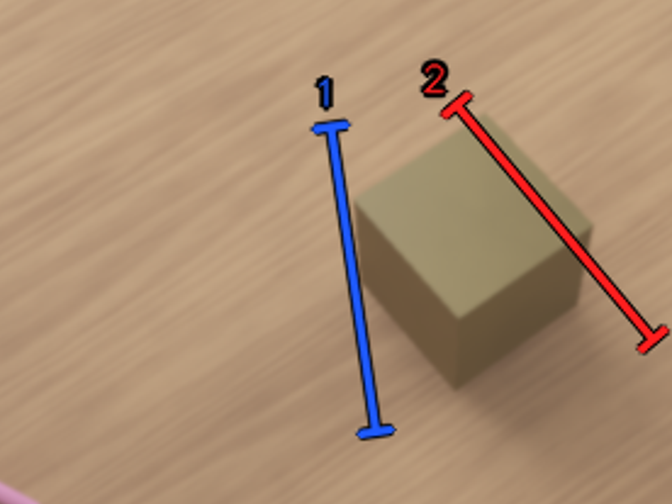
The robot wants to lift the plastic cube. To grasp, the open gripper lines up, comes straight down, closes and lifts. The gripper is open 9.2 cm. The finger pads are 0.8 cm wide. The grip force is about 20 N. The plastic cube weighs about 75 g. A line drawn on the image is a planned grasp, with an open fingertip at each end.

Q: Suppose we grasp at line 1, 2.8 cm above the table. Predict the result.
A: It slips out as the fingers close.
